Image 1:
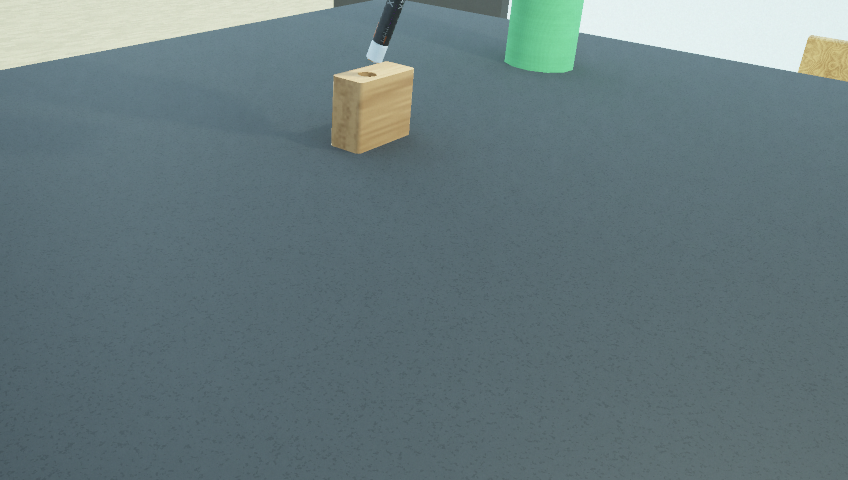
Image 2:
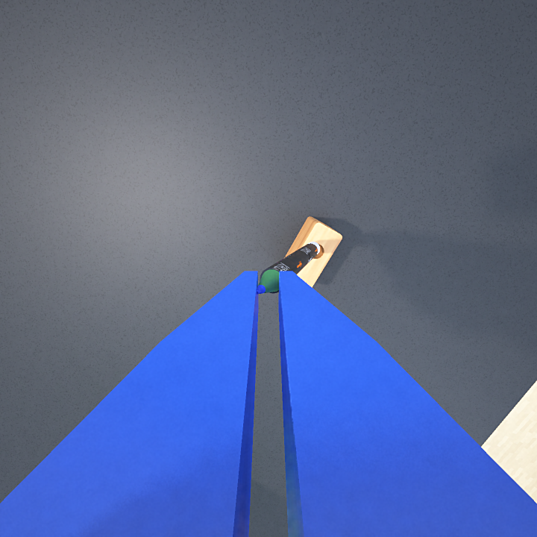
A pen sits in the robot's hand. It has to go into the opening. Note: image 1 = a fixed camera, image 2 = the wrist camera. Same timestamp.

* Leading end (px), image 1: (373, 60)
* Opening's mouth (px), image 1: (367, 74)
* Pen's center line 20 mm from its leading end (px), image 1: (384, 30)
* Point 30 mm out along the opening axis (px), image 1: (369, 26)
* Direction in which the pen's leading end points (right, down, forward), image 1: [-0.37, 0.78, 0.51]
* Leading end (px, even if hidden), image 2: (313, 248)
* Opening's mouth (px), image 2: (316, 251)
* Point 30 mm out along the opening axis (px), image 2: (323, 261)
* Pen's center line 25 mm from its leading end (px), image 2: (307, 253)
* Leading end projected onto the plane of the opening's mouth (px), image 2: (311, 245)
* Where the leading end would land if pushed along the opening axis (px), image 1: (372, 76)
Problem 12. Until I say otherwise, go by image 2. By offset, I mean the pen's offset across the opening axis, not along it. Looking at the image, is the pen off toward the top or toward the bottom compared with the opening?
It's off toward the top of the image.
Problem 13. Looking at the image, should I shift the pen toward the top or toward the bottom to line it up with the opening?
Shift it toward the bottom of the image.
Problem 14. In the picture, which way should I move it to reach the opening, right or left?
right
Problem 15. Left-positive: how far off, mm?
4.3 mm
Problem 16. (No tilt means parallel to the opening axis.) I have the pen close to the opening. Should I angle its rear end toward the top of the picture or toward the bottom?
Bottom
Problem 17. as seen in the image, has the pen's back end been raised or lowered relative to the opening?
it's been raised.
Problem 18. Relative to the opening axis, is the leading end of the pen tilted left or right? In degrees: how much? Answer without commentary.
17° right
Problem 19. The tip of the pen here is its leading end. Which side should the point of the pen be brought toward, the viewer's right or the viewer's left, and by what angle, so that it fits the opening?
The viewer's left, 17°
